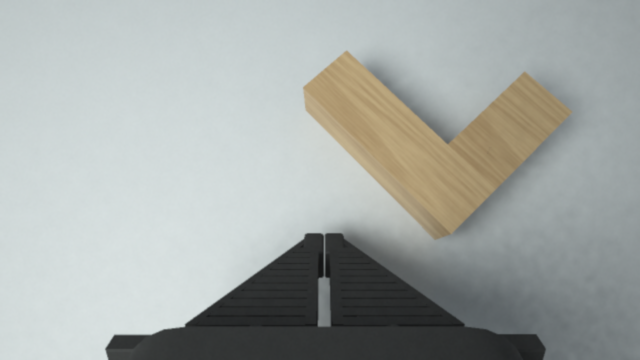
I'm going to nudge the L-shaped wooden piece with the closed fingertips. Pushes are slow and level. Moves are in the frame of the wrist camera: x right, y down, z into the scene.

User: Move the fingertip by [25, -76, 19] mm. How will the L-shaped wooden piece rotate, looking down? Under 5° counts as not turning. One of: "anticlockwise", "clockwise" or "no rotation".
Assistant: clockwise

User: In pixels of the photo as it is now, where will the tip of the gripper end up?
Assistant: [377, 72]

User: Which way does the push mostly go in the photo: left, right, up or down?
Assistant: up

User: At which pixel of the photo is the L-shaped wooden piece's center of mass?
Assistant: [430, 143]
